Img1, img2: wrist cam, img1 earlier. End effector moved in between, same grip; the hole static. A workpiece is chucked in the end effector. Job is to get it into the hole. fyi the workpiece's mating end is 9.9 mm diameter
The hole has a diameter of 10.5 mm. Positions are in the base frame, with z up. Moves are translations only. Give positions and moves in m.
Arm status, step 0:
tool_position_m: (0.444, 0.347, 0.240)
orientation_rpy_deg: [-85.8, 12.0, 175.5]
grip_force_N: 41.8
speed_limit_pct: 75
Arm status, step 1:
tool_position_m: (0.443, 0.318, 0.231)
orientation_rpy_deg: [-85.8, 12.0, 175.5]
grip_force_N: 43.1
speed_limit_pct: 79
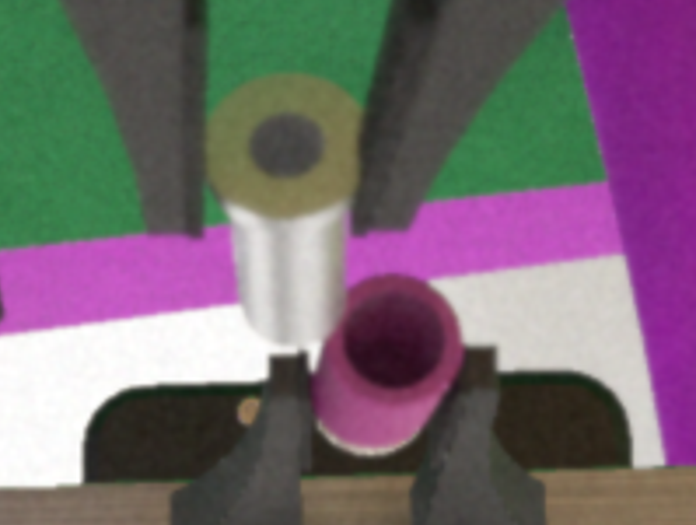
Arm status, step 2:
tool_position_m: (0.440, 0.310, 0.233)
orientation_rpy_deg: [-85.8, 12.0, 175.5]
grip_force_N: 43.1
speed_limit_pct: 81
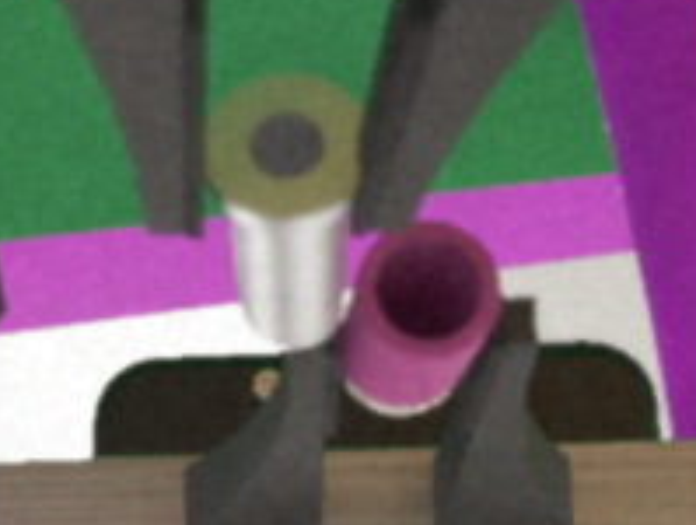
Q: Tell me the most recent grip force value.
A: 43.1 N
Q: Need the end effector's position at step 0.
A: (0.444, 0.347, 0.240)
